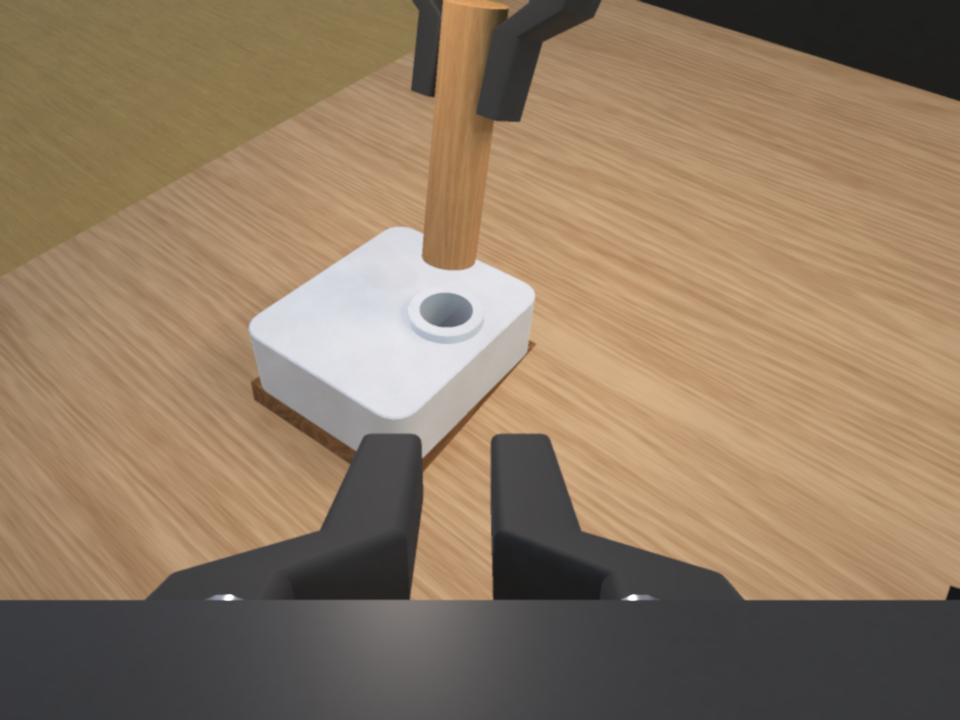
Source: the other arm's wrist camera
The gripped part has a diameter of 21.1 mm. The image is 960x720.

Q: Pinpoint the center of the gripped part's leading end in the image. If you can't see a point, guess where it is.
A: (448, 258)
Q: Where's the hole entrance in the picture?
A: (446, 309)
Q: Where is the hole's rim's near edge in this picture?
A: (445, 327)
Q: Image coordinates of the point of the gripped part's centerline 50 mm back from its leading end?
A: (462, 128)
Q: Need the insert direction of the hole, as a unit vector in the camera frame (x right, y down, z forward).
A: [-0.06, 0.71, 0.70]
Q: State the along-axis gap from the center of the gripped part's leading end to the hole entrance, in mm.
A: 26.2 mm
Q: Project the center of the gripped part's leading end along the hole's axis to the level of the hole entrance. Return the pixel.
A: (446, 309)
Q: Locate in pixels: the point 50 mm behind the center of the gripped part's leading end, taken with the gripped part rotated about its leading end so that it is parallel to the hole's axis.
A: (452, 138)
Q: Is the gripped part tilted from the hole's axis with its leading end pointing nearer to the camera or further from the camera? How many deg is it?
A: nearer, 11.0°
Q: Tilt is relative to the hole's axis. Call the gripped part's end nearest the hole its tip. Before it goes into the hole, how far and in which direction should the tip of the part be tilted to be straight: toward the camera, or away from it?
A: 11.0° away from the camera
